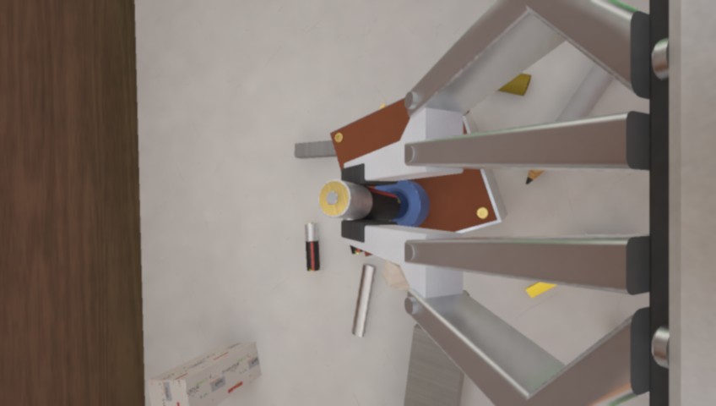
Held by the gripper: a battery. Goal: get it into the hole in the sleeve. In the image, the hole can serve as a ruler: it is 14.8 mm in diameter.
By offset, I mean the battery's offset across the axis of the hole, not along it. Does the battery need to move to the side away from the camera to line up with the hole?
No
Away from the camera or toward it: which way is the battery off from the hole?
away
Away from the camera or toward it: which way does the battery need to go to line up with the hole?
toward
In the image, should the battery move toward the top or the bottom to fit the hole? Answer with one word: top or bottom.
top
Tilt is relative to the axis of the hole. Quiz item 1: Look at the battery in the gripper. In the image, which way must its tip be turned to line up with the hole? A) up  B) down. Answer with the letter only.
A
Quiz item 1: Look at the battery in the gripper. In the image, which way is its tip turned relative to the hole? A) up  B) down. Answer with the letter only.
B
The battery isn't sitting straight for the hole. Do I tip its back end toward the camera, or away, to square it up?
Toward
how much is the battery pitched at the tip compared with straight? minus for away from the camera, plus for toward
+3.1°
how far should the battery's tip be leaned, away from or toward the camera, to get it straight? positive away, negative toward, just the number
+3.1°
